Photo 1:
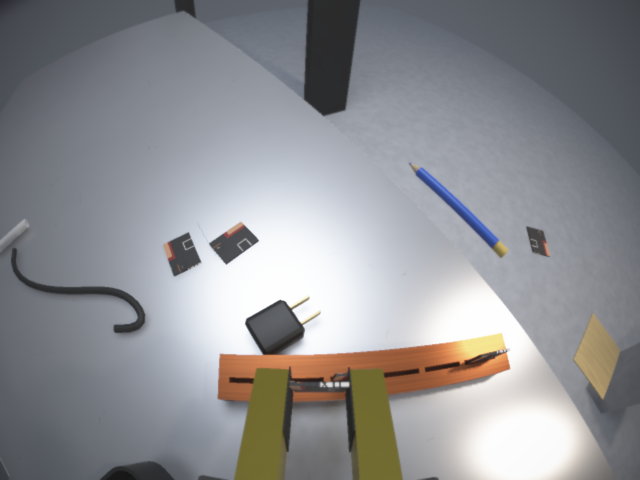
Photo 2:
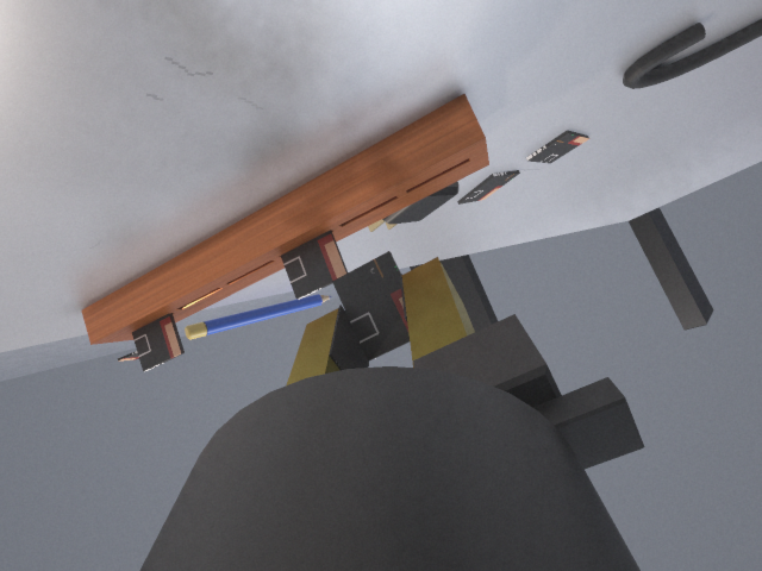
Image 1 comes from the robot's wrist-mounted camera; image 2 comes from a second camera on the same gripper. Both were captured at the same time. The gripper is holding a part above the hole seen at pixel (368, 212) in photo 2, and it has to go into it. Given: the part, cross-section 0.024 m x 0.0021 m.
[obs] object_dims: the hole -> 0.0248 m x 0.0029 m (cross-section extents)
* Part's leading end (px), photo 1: x=319, y=390
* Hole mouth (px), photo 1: x=301, y=380
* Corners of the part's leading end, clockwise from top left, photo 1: x=295, y=388, x=343, y=388, x=343, y=392, x=295, y=392
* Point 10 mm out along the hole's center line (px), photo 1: x=301, y=378
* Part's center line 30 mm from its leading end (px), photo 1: x=319, y=385
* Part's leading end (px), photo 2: x=360, y=266
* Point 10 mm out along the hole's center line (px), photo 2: x=377, y=235
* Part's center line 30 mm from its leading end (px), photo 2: x=396, y=342
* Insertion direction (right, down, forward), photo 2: [-0.37, -0.92, 0.15]
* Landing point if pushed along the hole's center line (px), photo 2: x=341, y=217
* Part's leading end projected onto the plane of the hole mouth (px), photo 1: x=317, y=393

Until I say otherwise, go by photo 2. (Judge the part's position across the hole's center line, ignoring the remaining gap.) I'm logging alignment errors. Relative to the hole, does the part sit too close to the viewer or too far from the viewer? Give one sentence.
It sits too close to the viewer.

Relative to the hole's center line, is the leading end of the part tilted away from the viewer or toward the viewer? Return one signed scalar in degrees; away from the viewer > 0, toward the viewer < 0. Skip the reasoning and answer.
1

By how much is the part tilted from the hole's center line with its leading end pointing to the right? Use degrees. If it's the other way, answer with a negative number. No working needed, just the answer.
-3

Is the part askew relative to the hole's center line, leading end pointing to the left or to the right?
Left

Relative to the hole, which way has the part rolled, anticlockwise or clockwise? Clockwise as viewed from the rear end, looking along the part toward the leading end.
Clockwise
